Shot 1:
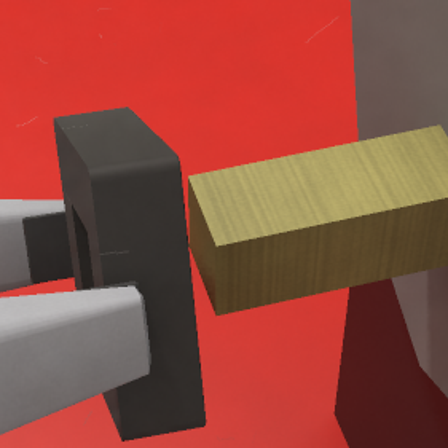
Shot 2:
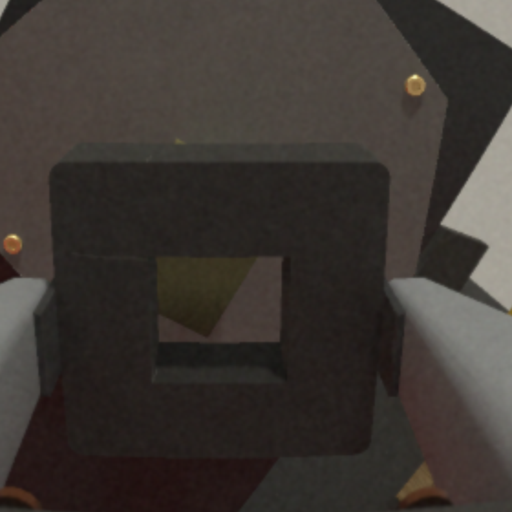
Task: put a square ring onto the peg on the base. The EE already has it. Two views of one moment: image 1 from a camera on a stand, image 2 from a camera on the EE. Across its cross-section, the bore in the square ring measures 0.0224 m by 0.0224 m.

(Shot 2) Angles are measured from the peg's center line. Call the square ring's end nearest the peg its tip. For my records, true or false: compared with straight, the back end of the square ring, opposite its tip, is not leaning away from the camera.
True
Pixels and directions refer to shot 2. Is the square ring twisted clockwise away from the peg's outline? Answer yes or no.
No
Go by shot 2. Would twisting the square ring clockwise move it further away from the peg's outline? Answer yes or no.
No
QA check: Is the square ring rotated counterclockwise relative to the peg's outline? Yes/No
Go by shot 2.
Yes
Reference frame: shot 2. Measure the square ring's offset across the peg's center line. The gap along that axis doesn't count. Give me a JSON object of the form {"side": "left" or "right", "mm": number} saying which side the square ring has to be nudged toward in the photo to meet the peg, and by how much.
{"side": "left", "mm": 6}
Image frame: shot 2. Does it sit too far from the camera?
No.
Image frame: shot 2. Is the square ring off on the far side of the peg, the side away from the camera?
No
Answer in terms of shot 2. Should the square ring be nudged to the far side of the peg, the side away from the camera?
Yes
